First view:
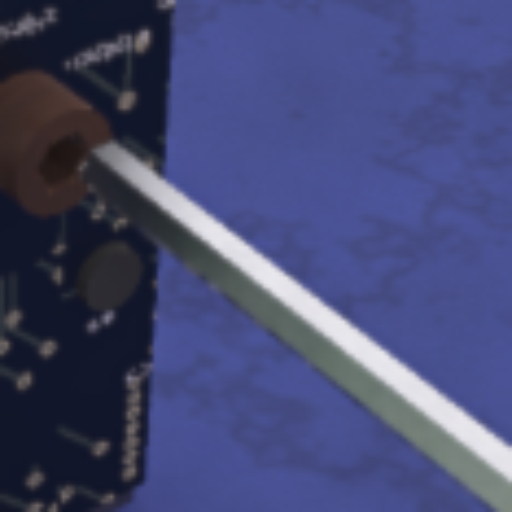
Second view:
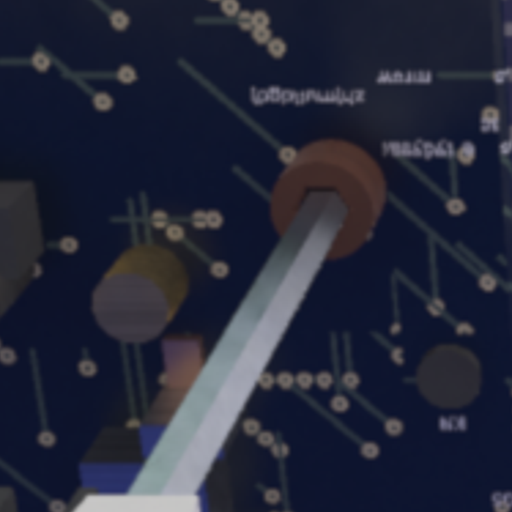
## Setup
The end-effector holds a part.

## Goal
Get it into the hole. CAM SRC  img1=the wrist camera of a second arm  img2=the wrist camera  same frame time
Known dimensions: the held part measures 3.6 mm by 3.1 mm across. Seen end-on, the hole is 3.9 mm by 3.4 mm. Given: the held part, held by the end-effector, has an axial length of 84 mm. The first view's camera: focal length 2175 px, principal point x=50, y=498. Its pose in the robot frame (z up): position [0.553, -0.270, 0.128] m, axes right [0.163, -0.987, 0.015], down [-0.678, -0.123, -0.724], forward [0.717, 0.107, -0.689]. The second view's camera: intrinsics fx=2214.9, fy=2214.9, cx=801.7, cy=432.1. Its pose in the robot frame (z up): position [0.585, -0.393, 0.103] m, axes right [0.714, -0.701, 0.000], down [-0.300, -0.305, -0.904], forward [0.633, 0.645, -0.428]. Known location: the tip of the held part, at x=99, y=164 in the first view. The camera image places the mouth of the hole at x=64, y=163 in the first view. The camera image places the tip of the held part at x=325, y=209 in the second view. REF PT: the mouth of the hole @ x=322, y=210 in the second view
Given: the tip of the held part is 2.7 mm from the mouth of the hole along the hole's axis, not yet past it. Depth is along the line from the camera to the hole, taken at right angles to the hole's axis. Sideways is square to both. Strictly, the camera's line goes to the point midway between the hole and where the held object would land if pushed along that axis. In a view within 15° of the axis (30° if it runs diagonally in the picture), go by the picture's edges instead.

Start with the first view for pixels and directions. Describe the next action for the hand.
Shift the part 1.3 mm down in the image. Then guide it straight in.

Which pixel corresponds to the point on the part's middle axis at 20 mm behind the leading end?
x=302, y=324

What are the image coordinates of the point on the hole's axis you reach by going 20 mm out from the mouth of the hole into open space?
x=260, y=319

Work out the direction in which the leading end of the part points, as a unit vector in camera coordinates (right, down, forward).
[-0.59, -0.56, 0.58]

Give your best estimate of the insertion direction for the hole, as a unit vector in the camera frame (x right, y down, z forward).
[-0.59, -0.56, 0.58]

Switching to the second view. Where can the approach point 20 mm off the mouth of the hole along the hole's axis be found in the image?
x=264, y=309

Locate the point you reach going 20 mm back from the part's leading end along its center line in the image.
x=267, y=310

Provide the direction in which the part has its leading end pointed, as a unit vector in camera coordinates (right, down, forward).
[0.00, -0.43, 0.90]

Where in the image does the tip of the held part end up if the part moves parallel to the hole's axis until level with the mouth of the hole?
x=332, y=198

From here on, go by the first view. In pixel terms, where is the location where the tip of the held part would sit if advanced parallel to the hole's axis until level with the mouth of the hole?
x=75, y=145

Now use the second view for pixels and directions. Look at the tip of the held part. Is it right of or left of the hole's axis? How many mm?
0.2 mm right
